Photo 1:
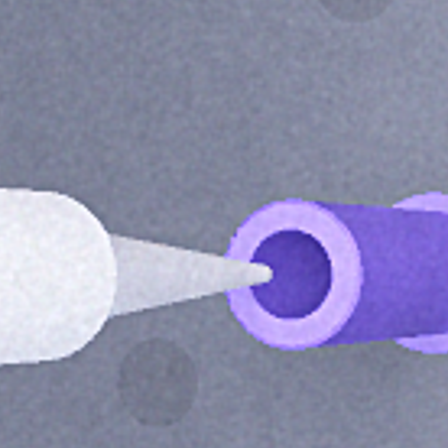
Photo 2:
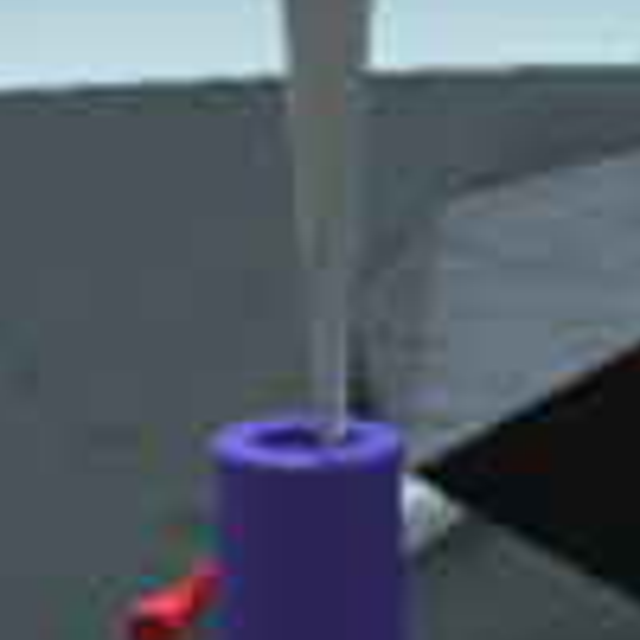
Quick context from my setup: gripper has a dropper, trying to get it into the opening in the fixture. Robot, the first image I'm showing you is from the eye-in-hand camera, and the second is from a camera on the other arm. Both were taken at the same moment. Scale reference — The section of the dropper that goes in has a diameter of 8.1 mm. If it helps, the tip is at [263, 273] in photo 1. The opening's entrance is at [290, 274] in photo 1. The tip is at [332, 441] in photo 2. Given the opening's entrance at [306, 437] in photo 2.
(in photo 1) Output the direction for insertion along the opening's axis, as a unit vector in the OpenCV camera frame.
[0.32, 0.01, 0.95]
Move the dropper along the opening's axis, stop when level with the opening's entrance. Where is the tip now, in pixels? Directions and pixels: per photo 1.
[264, 273]
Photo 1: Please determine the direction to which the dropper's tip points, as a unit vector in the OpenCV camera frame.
[0.32, 0.01, 0.95]
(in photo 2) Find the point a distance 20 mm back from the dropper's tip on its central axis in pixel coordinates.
[328, 167]
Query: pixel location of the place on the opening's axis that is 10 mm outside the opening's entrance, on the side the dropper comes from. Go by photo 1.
[247, 275]
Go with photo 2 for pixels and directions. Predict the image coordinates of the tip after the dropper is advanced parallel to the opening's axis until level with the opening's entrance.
[332, 443]
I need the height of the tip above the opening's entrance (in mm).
0.1 mm
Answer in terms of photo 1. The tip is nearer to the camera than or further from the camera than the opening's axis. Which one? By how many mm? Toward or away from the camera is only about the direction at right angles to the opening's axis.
Further, 2.6 mm
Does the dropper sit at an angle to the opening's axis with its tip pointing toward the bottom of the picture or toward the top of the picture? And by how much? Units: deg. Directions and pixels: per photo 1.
0°
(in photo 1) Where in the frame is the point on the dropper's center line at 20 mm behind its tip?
[171, 274]
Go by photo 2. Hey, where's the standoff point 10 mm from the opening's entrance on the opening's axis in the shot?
[304, 303]
